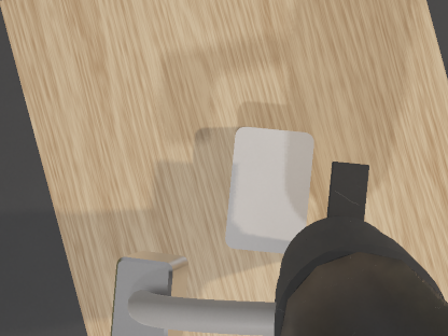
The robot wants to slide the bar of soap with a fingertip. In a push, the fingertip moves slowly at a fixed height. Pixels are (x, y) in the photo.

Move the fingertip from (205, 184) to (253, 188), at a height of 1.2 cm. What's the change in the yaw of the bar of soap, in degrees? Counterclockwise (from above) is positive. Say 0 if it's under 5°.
0
